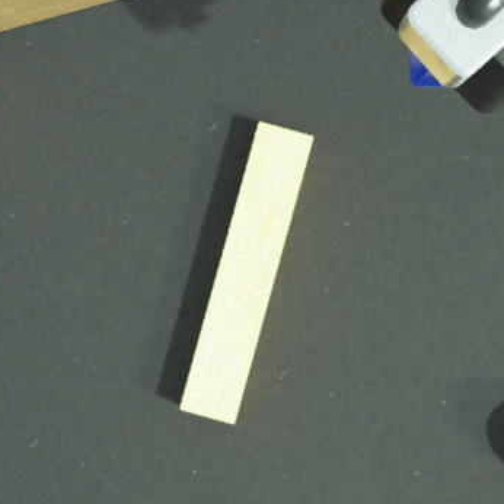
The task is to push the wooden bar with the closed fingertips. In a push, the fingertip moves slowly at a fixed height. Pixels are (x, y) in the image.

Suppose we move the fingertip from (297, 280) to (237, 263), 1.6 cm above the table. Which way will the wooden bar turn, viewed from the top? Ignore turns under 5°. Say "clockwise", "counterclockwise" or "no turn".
counterclockwise
